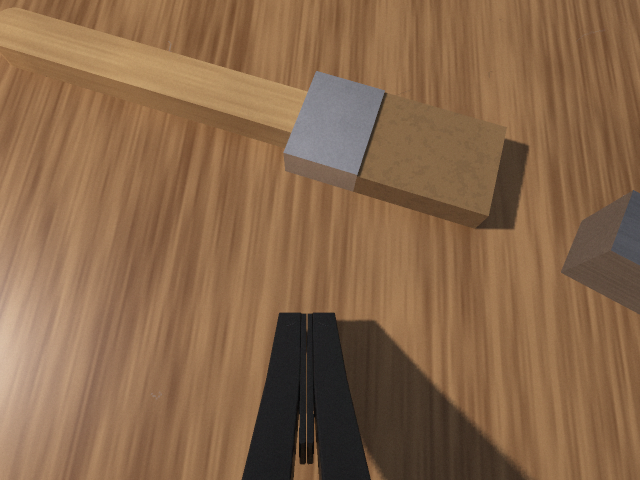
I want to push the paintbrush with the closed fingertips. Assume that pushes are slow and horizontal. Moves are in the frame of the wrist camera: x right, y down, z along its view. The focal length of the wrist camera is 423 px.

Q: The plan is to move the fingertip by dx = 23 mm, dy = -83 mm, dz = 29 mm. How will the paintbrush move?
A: It slides, and turns counterclockwise by about 25° (seen from above).

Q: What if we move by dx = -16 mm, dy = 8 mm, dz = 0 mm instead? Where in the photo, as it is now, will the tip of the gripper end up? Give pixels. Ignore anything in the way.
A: [255, 350]
